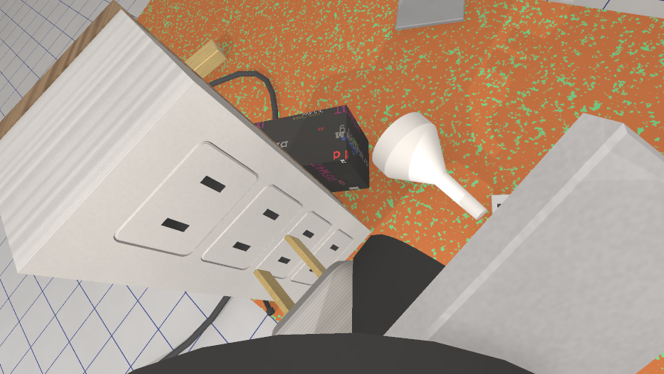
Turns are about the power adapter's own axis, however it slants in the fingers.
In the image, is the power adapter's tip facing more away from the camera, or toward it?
away
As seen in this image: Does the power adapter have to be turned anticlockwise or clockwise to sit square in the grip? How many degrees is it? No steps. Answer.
anticlockwise, 17°
